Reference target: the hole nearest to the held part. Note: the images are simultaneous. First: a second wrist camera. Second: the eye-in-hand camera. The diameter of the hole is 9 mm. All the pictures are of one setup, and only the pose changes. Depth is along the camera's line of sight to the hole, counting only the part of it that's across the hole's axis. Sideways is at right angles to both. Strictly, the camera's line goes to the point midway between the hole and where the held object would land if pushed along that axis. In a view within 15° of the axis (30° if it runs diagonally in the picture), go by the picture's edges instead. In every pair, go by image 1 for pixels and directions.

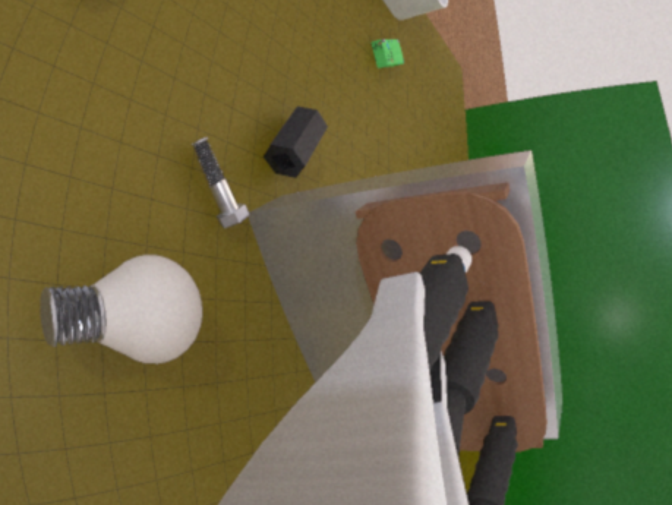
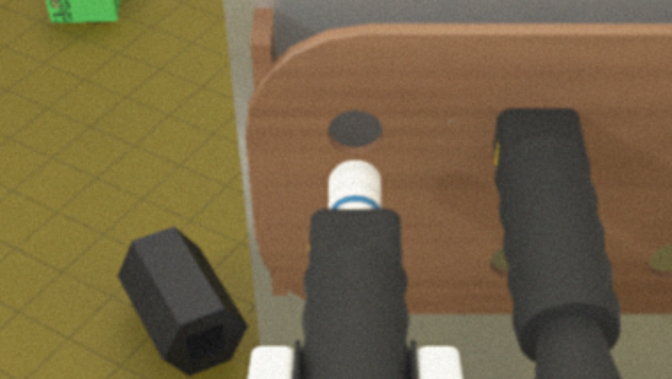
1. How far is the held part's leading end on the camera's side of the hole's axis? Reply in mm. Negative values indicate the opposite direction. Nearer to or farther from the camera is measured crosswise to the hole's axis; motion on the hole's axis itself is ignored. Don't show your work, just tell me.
0.0
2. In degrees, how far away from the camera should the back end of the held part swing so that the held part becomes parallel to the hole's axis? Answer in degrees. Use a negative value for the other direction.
0
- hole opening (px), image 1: x=467, y=243
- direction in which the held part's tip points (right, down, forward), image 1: [0.30, -0.38, 0.87]

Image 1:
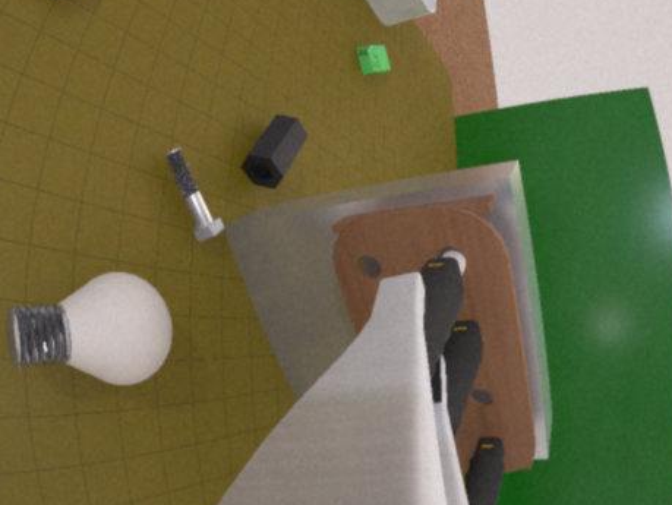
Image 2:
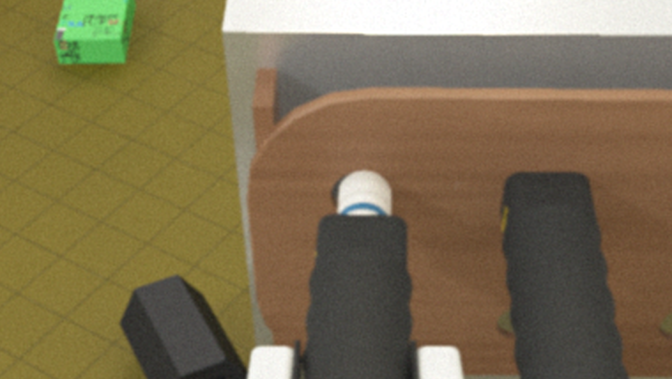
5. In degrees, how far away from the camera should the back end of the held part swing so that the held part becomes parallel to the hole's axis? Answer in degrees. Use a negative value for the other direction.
+2
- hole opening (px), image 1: x=449, y=259
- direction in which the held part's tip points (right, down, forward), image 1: [0.26, -0.35, 0.90]

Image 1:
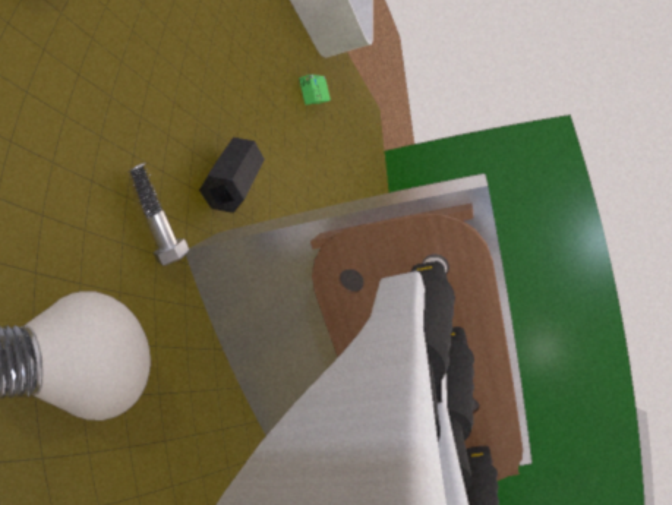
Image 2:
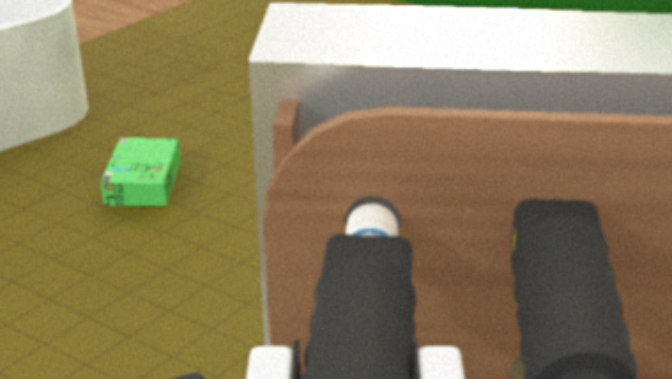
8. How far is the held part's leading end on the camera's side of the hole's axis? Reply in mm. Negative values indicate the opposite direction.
-0.1
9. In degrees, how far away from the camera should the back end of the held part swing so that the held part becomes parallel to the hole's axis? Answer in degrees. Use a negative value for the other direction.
0
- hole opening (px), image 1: x=435, y=267
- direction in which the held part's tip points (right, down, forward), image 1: [0.09, -0.29, 0.95]
